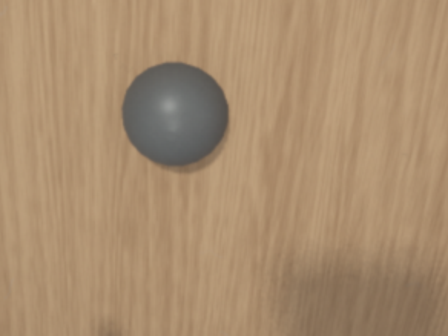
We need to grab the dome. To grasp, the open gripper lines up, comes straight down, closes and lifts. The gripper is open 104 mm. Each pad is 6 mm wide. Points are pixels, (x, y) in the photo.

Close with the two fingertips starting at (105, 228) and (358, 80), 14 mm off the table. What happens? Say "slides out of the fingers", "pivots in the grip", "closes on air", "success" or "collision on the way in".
closes on air
